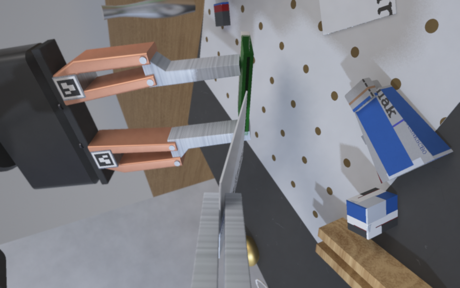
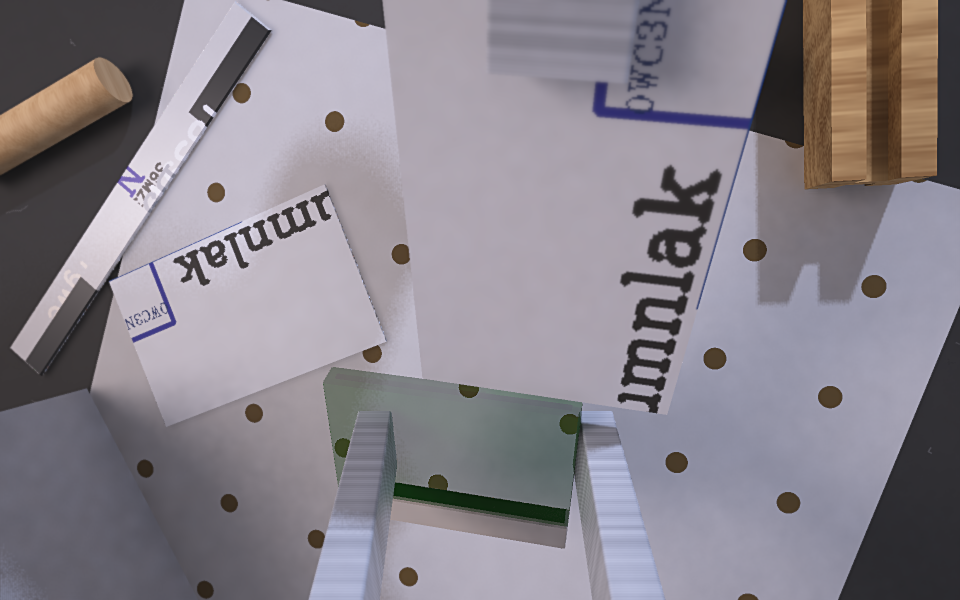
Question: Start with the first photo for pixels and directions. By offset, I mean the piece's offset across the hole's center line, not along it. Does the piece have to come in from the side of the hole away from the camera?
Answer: Yes

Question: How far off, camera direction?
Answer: 20.4 mm too far from the camera.

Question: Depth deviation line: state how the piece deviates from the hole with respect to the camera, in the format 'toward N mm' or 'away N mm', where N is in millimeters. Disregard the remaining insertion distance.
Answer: away 20.4 mm

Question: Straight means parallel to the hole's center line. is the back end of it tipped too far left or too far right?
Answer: left

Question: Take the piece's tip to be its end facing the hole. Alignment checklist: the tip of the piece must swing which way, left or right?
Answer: left

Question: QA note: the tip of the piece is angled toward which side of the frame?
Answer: Right

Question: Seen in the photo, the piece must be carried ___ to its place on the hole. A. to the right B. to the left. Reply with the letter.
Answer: A

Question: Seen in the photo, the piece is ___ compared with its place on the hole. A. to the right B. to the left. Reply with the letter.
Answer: B
